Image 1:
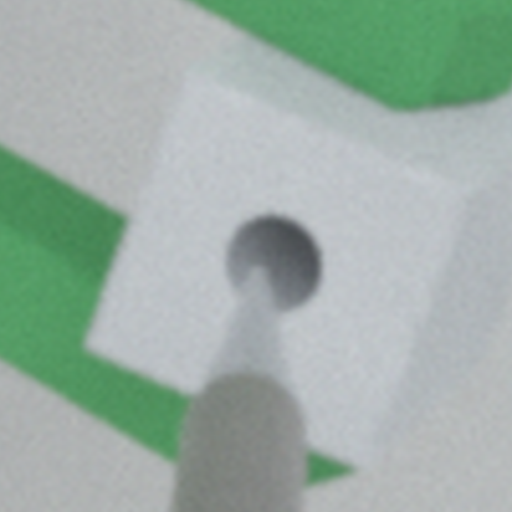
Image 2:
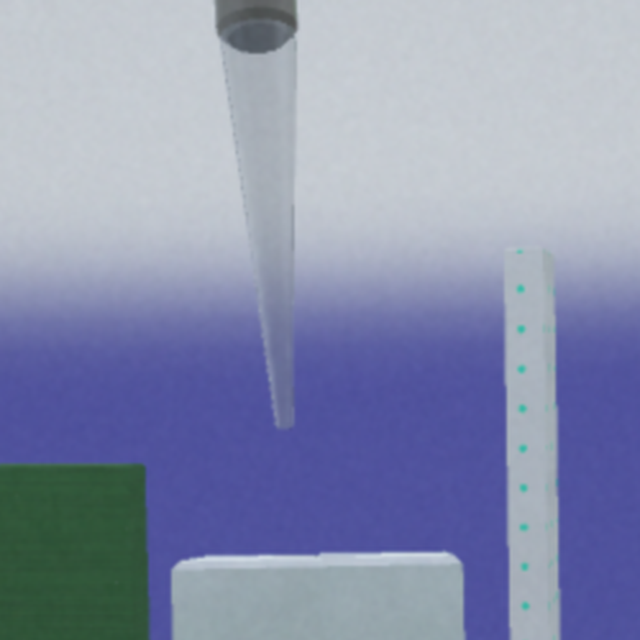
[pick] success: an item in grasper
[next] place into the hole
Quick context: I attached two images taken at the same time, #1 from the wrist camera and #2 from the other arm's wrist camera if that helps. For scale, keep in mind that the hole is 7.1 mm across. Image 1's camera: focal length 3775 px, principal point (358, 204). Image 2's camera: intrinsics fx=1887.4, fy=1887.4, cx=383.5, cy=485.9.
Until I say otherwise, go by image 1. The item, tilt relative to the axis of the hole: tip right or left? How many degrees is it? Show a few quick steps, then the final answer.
Tip at (259, 275)
30 mm back along its center line: (247, 401)
If it were straight, that would be at (114, 379)
The difference has a component of 128.3 px right
At about 16.33 px/mm, that's 128.3 / 16.33 = 7.9 mm
Its rear end leans asin(7.9 / 30) = 15° that way, so its tip points left
=> 15 degrees left
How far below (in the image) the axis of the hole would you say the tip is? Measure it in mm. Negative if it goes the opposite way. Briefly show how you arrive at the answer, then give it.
Tip at (259, 275), hole at (273, 264)
Gap along the axis ≈ 10.6 mm
Pushed straight in, it lands at (303, 243)
Its miss has a component of 22.0 px up in the image
Scale that way ≈ 14.2 px/mm
Offset = 22.0 / 14.2 = 1.5 mm
=> -1.5
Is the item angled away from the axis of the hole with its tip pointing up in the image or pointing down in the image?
up
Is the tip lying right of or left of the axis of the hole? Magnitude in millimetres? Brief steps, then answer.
Tip at (259, 275), hole at (273, 264)
Gap along the axis ≈ 10.6 mm
Pushed straight in, it lands at (303, 243)
Its miss has a component of 29.7 px right
Scale that way ≈ 13.97 px/mm
Offset = 29.7 / 13.97 = 2.1 mm
=> 2.1 mm right
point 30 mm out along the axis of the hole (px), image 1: (136, 362)
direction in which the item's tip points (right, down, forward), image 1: [0.00, -0.23, 0.97]
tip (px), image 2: (284, 426)
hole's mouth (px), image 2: (313, 556)
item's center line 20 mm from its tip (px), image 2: (268, 200)
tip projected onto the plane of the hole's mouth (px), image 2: (286, 557)
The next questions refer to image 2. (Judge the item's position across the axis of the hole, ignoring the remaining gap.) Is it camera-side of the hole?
No.
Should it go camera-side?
Yes.
